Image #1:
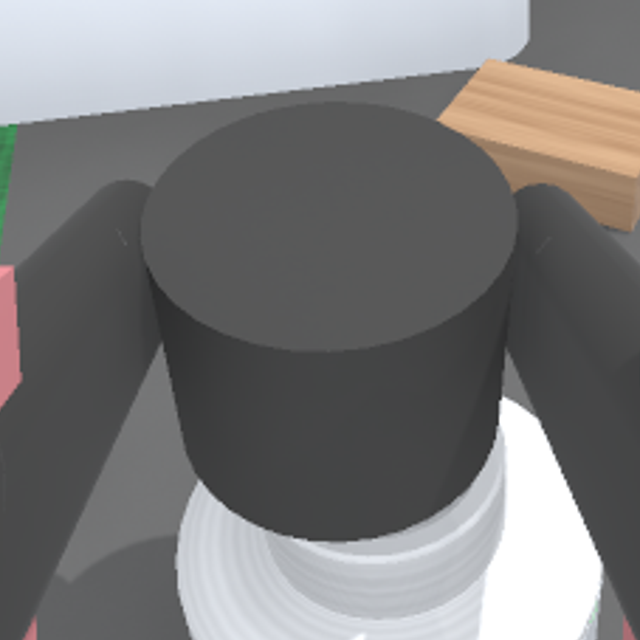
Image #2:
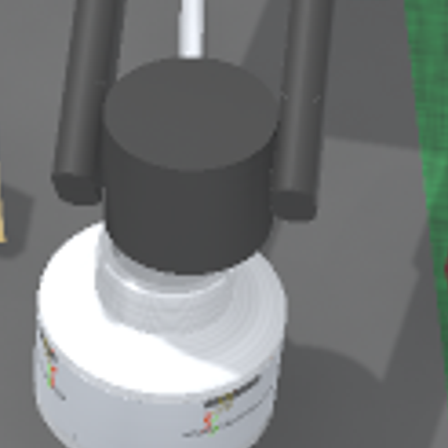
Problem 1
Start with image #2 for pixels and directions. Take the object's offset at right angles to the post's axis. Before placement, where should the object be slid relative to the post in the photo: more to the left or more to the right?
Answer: It should be slid more to the left.

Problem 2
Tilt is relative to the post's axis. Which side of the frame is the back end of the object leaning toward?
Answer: Left

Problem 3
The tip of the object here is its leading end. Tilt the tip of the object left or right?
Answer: Left
